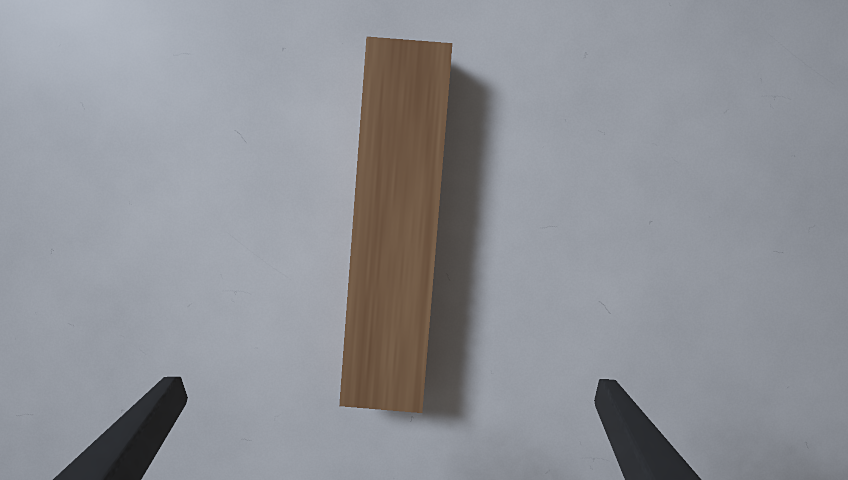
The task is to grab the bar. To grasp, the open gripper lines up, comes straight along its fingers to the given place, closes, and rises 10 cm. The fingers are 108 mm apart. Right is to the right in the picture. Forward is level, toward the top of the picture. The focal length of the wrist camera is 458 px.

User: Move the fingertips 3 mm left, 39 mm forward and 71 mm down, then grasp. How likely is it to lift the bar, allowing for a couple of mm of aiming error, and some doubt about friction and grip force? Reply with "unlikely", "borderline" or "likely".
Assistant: borderline

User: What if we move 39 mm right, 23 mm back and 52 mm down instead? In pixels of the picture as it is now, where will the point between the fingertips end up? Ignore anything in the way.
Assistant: (505, 400)

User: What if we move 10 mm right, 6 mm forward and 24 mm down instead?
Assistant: (426, 340)

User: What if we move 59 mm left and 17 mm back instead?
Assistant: (165, 452)

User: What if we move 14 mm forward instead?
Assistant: (388, 334)

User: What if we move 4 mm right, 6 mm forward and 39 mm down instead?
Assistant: (410, 329)

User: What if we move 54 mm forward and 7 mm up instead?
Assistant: (386, 181)

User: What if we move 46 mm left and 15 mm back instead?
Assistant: (216, 443)

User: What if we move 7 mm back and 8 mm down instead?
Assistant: (392, 402)
